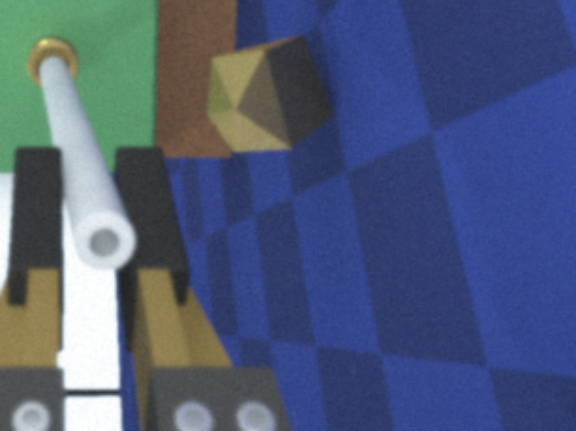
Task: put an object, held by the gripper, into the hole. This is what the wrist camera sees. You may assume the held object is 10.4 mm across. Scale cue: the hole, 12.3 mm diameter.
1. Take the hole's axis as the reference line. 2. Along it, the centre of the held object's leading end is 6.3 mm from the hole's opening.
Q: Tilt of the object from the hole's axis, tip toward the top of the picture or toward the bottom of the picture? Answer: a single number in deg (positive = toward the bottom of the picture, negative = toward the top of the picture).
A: 1.3
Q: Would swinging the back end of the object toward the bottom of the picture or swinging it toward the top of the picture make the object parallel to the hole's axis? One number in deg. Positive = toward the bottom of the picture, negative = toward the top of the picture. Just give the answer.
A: 1.3
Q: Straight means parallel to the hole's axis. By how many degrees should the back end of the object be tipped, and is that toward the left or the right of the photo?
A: 2.3°, toward the left.
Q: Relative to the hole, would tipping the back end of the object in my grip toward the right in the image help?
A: No
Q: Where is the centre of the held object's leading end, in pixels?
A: (53, 71)
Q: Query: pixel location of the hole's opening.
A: (53, 65)
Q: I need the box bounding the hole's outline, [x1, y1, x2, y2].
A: [37, 49, 69, 80]
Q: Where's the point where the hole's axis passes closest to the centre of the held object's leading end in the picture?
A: (53, 69)
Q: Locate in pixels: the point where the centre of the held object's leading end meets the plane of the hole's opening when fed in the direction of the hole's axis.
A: (53, 67)
